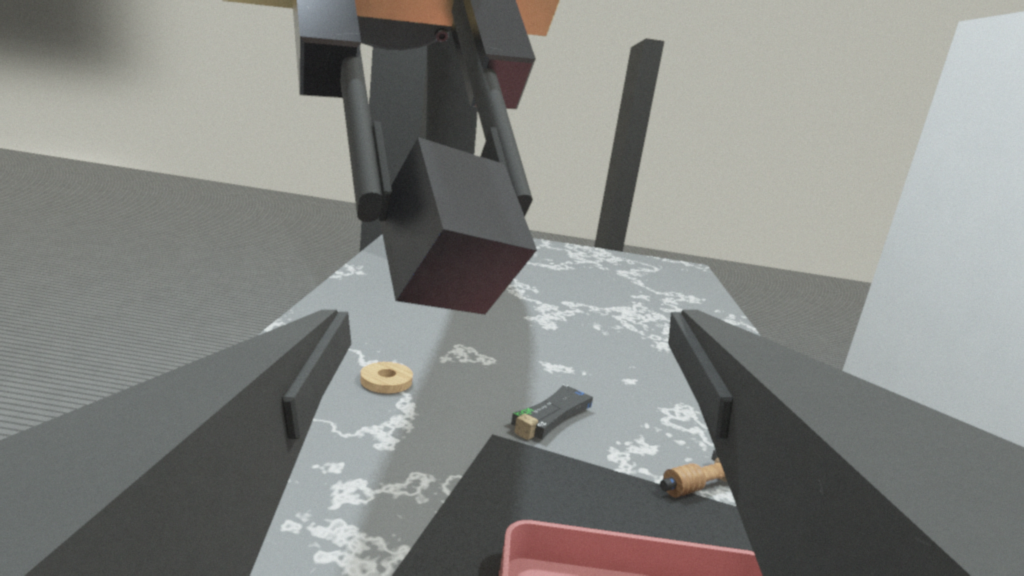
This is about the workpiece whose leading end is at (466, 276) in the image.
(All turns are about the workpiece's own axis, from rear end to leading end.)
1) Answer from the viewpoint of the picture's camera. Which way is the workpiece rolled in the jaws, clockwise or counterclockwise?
clockwise
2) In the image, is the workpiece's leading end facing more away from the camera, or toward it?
toward
